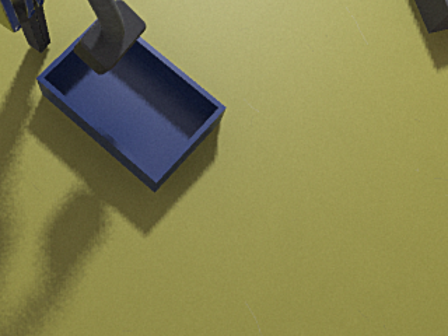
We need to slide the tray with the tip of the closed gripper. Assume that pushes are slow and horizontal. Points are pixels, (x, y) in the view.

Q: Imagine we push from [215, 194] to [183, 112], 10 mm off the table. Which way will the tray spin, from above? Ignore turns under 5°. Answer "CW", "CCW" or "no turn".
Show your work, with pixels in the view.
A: In the view, it goes mostly up.
The center of mass is at [130, 103].
The push's line passes right of the center of mass.
Pushing up, right of the center of mass, turns it counterclockwise.
Answer: CCW
